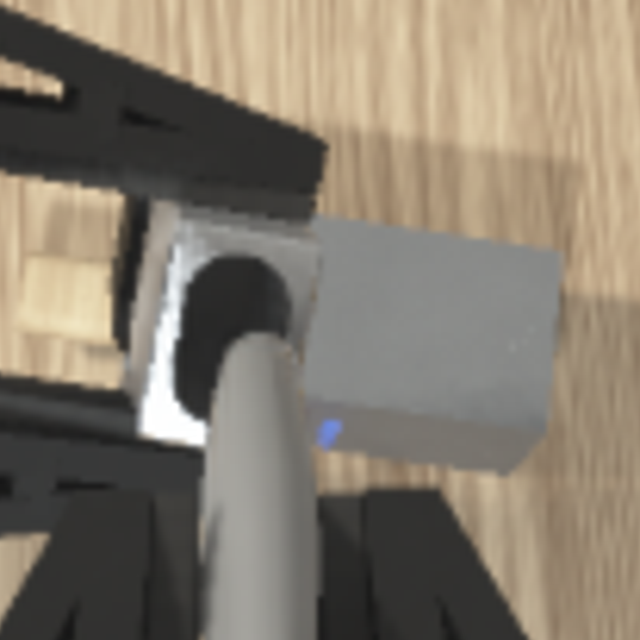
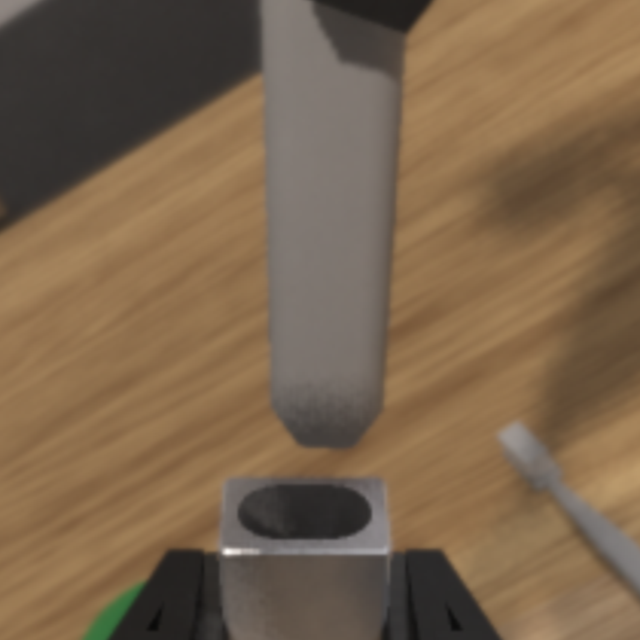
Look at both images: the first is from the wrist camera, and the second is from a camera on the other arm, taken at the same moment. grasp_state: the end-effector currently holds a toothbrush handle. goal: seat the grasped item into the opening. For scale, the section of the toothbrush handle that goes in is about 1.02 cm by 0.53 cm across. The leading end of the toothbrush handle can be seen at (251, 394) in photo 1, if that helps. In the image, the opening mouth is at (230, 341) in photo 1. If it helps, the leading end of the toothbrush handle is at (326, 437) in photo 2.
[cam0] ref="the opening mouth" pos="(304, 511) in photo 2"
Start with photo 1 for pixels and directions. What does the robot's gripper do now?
Tilt the toothbrush handle's back end 3.2 degrees right, pivoting on its leading end. Turn it 2.3 degrees counterclockwise, as seen from its back end. Shift the toothbrush handle 1.0 mm left and 2.2 mm up in the image. Then push it straight in.
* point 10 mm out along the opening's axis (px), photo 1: (238, 369)
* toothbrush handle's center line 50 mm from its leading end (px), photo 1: (260, 600)
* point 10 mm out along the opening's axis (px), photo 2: (304, 427)
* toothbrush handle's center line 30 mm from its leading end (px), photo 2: (332, 131)
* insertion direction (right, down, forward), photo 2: [0.00, 0.77, 0.64]
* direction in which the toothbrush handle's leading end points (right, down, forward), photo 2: [0.00, 0.73, 0.68]
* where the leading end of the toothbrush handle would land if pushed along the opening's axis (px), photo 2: (325, 501)
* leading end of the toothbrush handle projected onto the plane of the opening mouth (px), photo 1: (244, 372)

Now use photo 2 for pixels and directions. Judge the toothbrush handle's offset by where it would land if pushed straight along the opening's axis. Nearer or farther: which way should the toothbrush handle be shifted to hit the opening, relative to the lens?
Nearer

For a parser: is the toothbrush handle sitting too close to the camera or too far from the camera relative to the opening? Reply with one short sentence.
It is too far from the camera.
